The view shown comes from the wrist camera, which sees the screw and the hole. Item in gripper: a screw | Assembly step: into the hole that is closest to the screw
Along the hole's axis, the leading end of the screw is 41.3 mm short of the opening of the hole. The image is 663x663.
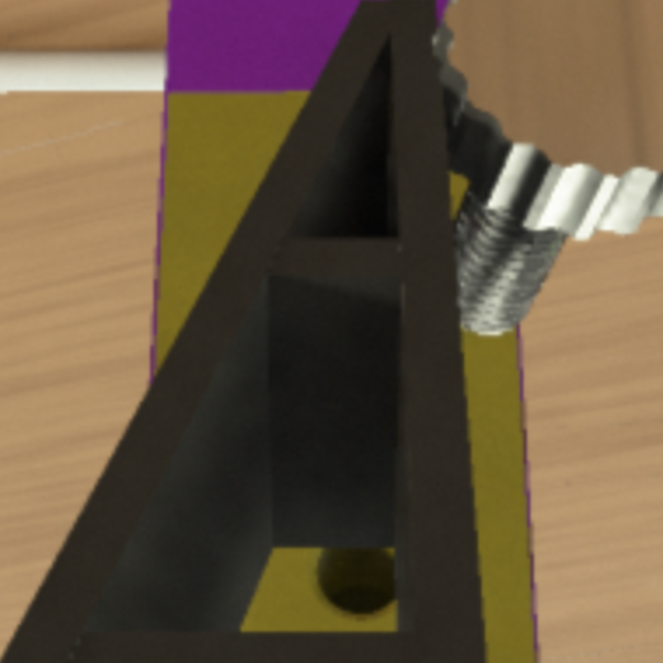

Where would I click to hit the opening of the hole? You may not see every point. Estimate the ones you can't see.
[361, 567]
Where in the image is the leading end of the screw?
[481, 288]
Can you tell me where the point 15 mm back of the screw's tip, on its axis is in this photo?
[550, 140]
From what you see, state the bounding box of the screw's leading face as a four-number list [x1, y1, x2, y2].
[430, 243, 532, 334]
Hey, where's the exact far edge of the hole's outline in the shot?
[365, 524]
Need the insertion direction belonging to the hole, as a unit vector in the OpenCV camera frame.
[0.00, 0.57, 0.82]
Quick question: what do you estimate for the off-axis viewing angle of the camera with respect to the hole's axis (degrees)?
20
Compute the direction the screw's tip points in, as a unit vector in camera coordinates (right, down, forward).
[-0.17, 0.59, 0.79]
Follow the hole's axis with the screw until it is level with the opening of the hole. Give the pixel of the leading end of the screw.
[448, 559]
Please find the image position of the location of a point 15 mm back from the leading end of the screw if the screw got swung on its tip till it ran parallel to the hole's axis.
[498, 147]
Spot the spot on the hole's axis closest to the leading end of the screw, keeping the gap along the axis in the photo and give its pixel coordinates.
[369, 298]
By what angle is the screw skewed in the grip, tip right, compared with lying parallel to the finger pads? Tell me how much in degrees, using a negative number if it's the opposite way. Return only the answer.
-10
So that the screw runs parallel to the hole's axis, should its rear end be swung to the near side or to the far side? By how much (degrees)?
3° to the near side
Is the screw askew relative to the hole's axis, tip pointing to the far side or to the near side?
Near side
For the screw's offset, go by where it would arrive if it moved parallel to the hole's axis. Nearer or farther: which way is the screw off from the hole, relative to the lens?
Farther
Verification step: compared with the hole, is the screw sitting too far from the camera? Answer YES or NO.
YES
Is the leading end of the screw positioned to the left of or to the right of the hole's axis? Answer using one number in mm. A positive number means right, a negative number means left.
6.1
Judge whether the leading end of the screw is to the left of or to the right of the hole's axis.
Right
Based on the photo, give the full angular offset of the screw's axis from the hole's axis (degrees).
10
